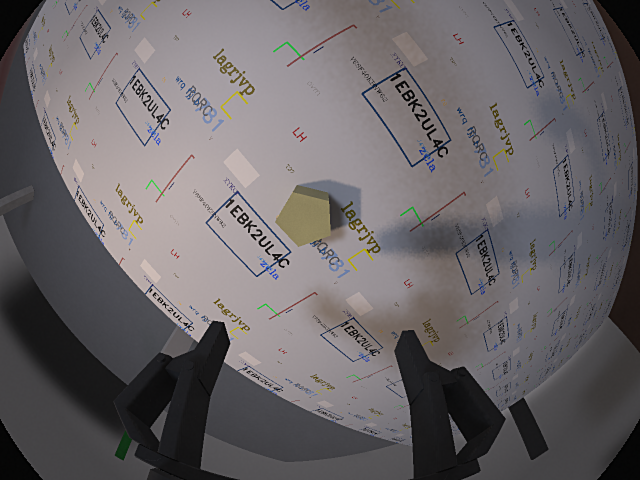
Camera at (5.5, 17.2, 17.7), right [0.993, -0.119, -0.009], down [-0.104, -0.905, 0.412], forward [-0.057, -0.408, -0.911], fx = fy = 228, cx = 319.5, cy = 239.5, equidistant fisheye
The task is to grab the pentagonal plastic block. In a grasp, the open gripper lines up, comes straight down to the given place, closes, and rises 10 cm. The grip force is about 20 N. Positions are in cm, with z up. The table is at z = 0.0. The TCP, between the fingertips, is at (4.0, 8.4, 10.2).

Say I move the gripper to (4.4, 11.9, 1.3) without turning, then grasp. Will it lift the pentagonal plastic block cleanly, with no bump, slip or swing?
Yes.
